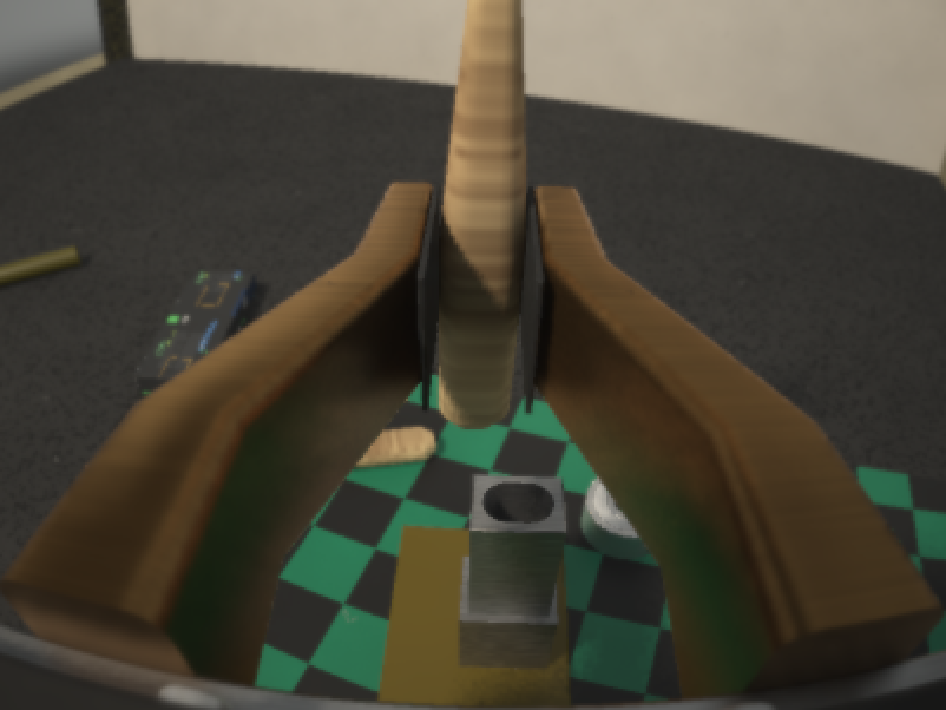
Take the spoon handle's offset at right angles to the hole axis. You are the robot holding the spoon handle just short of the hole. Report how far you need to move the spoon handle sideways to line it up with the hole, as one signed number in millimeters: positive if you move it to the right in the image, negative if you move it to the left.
+10.0 mm
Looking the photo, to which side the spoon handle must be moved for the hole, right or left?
Right
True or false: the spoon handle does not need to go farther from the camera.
True
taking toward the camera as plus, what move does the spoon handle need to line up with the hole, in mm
+2.9 mm
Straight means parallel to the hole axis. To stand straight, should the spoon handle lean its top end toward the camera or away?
away
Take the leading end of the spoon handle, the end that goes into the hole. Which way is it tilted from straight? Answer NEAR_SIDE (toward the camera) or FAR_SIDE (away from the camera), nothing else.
FAR_SIDE
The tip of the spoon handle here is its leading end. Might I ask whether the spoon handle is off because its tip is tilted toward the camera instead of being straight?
No
